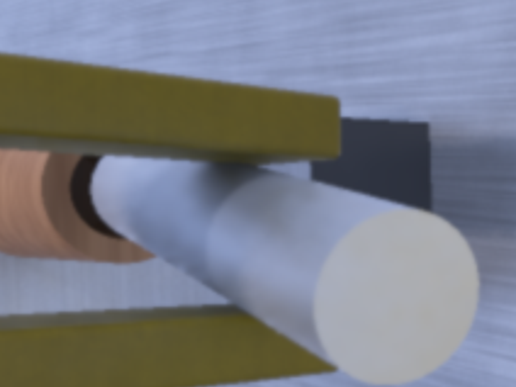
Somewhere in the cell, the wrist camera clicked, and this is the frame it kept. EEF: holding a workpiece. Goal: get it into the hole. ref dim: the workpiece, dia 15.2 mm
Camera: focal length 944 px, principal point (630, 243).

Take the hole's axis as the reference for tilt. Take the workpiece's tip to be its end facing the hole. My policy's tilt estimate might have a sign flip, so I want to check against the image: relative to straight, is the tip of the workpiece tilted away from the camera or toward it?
The tip is tilted away from the camera.

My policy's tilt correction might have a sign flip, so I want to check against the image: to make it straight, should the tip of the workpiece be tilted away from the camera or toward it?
The tip should be tilted toward the camera.

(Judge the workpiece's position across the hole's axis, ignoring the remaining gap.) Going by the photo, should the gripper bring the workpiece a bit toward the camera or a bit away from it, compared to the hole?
A bit away from the camera, 0.7 mm.

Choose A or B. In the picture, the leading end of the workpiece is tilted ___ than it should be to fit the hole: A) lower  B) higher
B

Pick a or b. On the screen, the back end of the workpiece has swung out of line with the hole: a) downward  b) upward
a
